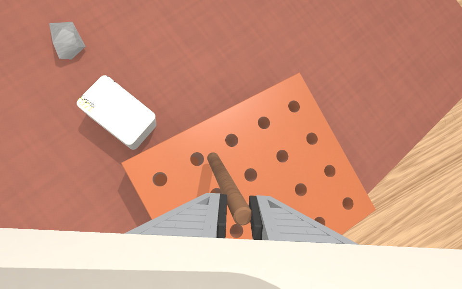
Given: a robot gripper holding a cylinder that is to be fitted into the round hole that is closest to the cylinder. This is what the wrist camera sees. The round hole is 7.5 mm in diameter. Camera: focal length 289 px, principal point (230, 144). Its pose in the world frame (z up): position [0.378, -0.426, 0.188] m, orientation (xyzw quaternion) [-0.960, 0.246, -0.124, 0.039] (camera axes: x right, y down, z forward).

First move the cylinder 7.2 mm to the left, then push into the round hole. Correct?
Not yet. Swing the cylinder's back end 21° toward the top of the picture, pivoting on its leading end. Then make that move, and slide it straight in.

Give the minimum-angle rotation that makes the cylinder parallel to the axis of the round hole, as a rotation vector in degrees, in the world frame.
[-18, 11, 0]

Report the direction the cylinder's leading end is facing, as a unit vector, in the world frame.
[0.18, 0.30, -0.94]

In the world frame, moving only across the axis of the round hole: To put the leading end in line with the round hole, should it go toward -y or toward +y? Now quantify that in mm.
+y, 3.4 mm

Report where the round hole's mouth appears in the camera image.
(197, 159)

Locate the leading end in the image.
(212, 157)

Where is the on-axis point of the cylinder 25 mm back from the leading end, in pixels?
(220, 172)

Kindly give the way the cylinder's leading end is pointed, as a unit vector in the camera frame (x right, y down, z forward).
[-0.20, -0.22, 0.96]

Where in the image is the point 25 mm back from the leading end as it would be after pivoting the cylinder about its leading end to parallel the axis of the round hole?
(221, 152)

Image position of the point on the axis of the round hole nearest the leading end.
(198, 157)

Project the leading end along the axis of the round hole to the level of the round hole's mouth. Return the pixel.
(210, 159)

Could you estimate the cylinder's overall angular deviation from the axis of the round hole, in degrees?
21°
